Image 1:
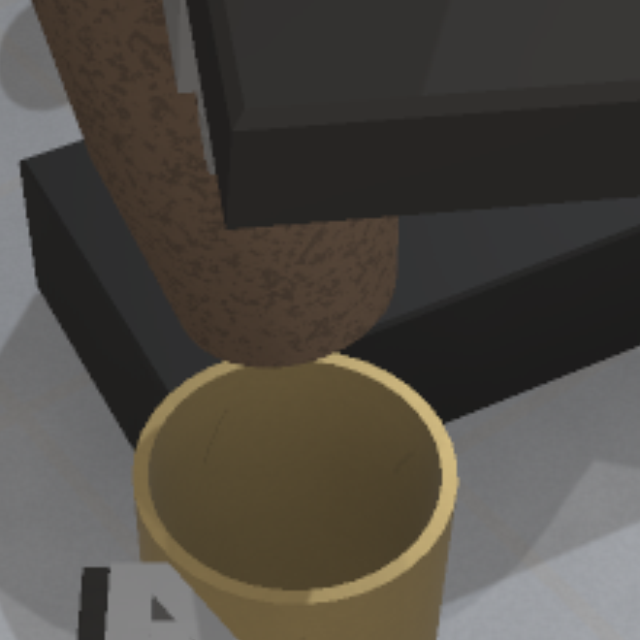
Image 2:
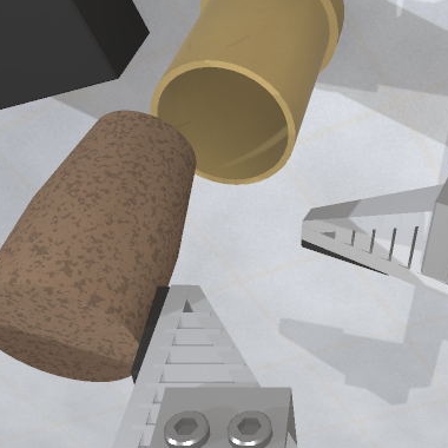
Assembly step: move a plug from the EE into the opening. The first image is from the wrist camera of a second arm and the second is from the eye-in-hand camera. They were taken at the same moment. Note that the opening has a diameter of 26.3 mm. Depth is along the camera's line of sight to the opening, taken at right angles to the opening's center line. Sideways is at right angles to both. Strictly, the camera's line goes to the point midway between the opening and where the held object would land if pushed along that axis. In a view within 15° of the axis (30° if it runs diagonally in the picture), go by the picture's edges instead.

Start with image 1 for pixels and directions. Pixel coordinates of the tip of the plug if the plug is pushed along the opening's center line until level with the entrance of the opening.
(284, 368)
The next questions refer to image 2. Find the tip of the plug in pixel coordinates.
(144, 150)
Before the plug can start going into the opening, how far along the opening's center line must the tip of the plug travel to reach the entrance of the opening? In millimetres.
11.1 mm
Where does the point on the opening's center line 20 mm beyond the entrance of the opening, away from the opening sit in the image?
(194, 187)
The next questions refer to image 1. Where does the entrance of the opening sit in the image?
(294, 469)
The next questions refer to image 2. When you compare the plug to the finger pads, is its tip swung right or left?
right
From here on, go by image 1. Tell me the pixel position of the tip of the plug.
(285, 285)
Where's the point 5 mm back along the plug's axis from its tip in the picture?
(275, 244)
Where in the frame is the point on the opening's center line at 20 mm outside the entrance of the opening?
(297, 315)
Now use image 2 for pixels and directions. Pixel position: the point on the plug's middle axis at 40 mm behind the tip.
(61, 325)
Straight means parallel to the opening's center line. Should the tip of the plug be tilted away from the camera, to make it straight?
Yes
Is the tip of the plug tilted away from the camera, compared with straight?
No
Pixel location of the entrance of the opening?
(222, 126)
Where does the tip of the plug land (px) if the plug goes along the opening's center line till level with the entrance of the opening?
(162, 118)
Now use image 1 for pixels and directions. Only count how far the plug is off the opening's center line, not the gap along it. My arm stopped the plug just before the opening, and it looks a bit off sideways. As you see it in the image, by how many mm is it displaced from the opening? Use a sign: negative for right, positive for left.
+1.0 mm
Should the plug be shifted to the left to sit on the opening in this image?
No
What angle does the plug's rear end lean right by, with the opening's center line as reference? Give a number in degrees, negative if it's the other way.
-10
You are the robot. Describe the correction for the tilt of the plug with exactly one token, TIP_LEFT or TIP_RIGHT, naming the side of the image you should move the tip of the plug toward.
TIP_LEFT
